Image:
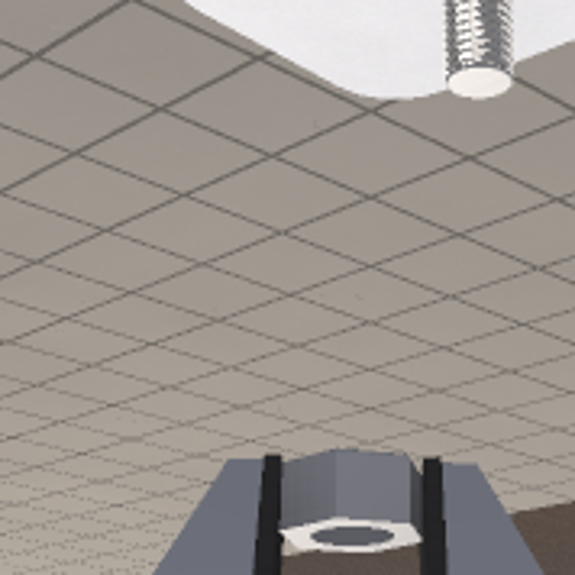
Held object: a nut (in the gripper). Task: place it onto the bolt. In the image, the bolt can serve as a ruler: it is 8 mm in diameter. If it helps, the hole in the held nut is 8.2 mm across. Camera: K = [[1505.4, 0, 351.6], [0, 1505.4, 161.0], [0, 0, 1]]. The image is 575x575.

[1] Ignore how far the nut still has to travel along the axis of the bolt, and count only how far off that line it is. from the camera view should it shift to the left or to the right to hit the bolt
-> to the right

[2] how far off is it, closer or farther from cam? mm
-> closer, 2 mm
